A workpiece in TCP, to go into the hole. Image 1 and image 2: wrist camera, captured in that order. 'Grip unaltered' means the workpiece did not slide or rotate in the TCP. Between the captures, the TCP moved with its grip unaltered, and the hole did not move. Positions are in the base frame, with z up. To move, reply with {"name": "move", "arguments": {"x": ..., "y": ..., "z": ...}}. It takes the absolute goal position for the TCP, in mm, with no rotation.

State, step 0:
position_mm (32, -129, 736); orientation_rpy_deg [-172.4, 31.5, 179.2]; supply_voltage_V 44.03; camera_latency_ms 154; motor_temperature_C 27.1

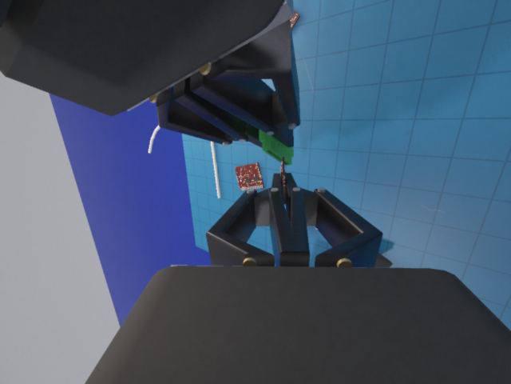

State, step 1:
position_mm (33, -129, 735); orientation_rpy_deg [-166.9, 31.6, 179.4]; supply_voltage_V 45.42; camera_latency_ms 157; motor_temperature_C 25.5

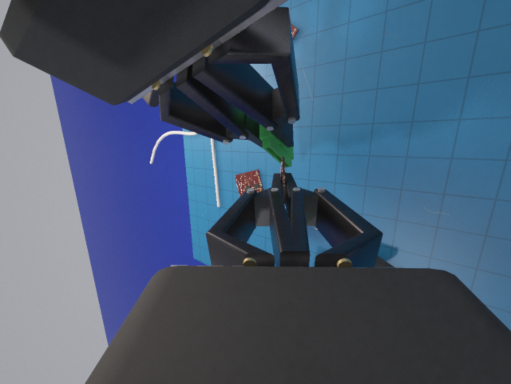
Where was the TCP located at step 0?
(32, -129, 736)
